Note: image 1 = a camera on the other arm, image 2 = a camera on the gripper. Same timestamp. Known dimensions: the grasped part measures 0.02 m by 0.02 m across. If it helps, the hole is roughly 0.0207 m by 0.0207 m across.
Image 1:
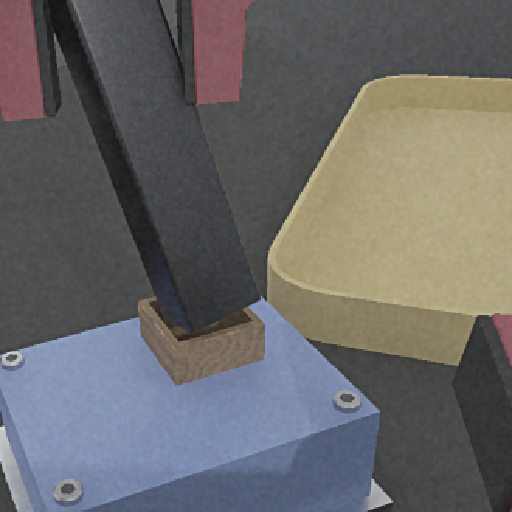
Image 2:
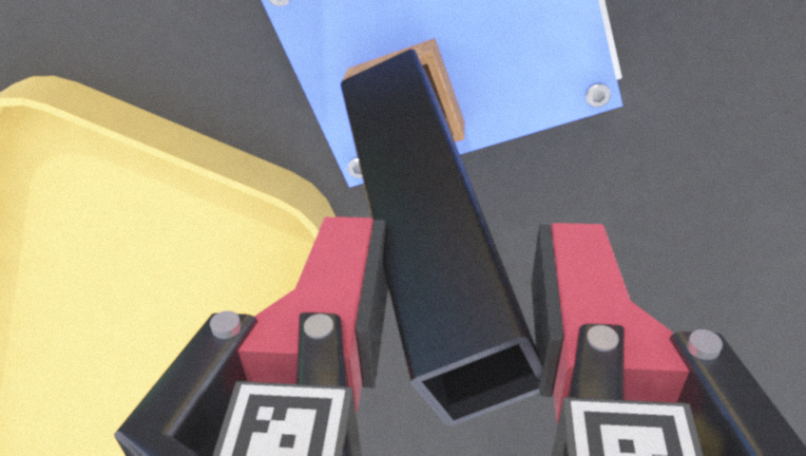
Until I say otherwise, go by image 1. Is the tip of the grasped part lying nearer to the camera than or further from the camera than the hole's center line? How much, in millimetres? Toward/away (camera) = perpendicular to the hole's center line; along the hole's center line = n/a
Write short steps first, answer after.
Image 1: tip at [210, 308], hole at [199, 311]
Image 2: tip at [391, 95], hole at [403, 112]
Let g be the gap along the axis, d the offset away from image 1's camera, and s the offset to the right in image 1
s ≈ 3.0 mm
In image 1 it looks 0.6 mm out along the axis: 0.84 g + 0.55 d = 0.6
In image 2 it looks -3.5 mm out along the axis: 0.4 g + 0.91 d + 0.13 s = -3.5
Solving: g = 4.9 mm, d = -6.4 mm
Answer: nearer, 6.4 mm
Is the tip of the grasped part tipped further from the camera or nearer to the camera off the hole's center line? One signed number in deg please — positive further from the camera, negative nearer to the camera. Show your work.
If it were straight, the grasped part would be seen about 57° from end-on
It's seen about 71° from end-on
Its back end leans 71 - 57 = 14° further from the camera, so its tip points nearer to the camera
Answer: -14
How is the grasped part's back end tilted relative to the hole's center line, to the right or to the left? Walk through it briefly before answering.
Tip at [210, 308]
50 mm back along its center line: [141, 116]
If it were straight, that would be at [205, 114]
The difference has a component of 65.8 px to the left
At about 4.48 px/mm, that's 65.8 / 4.48 = 14.7 mm
Its back end leans asin(14.7 / 50) = 17° that way, so its tip points to the right
Answer: left
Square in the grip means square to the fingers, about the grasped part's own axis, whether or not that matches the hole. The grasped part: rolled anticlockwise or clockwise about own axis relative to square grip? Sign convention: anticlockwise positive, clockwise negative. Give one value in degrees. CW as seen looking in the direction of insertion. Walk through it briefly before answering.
Across its tip, its midline runs from [176, 325] to [244, 292]
Square in the fingers, that would run from [173, 321] to [248, 295]
So it's rolled about 19° anticlockwise
Answer: 19
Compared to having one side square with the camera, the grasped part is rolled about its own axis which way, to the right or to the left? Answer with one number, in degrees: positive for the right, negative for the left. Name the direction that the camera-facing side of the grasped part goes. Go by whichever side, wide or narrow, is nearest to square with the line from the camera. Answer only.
18
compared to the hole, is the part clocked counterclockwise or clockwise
counterclockwise
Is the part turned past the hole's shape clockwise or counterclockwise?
counterclockwise
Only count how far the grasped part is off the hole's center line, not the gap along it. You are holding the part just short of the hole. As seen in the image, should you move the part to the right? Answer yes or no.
No
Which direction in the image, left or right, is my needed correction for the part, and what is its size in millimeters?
Left, 3.0 mm
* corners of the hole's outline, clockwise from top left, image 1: [147, 302], [217, 283], [253, 320], [178, 342]
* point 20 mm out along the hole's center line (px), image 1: [196, 243]
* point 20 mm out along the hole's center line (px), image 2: [396, 146]
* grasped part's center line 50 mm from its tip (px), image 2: [438, 241]
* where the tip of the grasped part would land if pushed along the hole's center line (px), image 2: [393, 87]
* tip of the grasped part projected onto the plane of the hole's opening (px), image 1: [211, 324]
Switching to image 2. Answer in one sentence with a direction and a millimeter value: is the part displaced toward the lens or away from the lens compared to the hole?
It is displaced 5.9 mm toward the lens.
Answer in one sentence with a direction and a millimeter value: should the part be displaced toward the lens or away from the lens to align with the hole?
It should be displaced 5.9 mm away from the lens.
